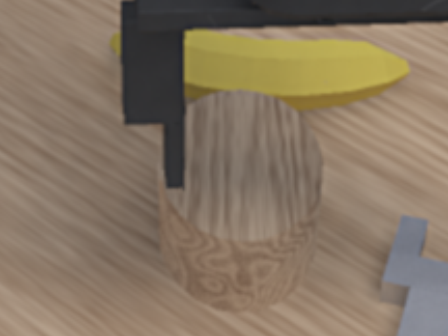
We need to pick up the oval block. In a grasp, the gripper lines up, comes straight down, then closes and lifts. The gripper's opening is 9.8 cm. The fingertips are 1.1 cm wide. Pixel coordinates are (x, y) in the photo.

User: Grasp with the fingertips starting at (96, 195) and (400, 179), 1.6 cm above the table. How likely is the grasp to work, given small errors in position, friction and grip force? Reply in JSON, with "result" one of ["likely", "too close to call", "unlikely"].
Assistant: {"result": "likely"}
